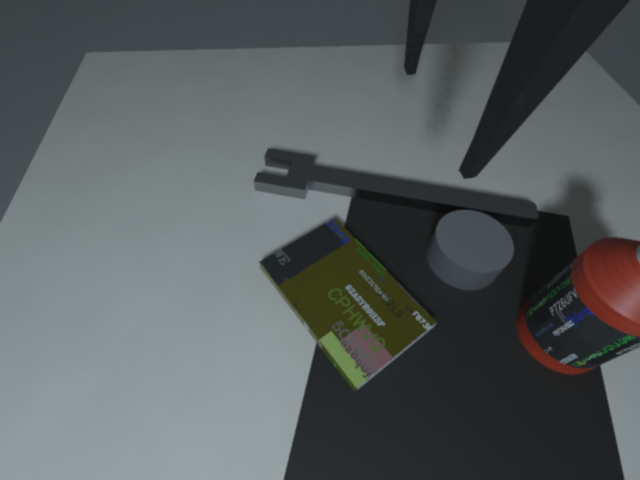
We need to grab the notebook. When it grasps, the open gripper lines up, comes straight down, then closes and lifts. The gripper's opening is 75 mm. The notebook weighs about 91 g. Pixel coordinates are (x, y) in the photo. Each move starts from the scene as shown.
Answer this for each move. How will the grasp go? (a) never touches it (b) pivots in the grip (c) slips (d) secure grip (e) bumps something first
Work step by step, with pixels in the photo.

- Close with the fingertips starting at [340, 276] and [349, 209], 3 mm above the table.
Way in: a finger hits the notebook at [343, 273].
Answer: e

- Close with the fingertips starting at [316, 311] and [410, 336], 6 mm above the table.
Way in: a finger hits the notebook at [413, 332].
Answer: e
